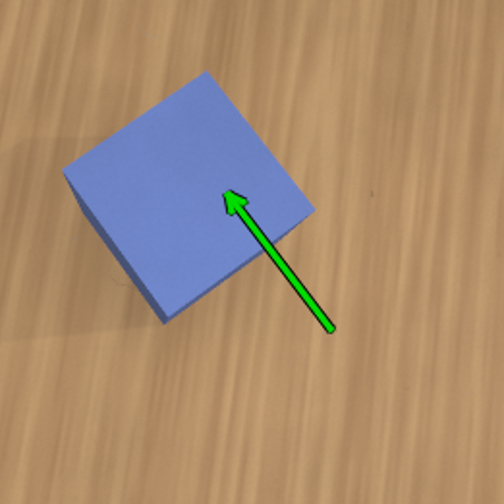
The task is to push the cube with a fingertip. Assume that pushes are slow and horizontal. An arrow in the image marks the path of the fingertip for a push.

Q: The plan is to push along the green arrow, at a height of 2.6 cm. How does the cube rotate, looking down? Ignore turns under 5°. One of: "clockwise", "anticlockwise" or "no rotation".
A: anticlockwise

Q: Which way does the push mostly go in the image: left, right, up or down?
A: up
